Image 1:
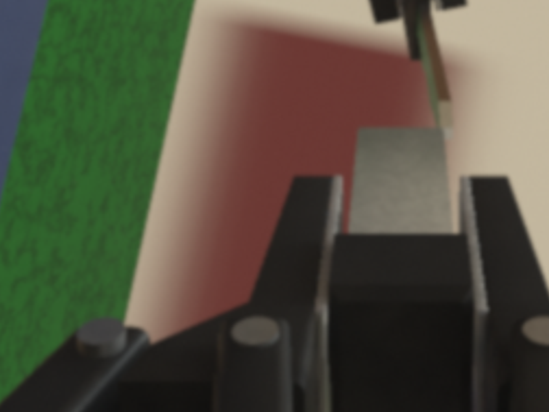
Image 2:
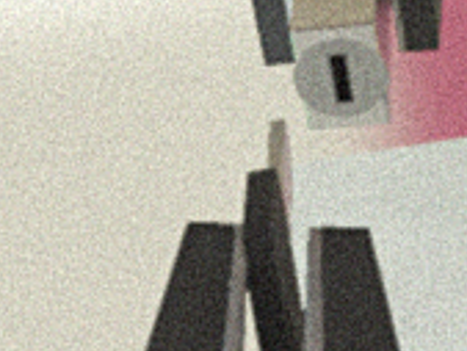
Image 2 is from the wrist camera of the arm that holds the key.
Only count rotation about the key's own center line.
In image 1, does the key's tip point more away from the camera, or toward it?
toward

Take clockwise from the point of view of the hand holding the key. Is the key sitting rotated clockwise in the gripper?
no

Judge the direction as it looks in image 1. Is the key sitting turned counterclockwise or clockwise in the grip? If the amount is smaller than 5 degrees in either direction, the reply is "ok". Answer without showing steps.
clockwise
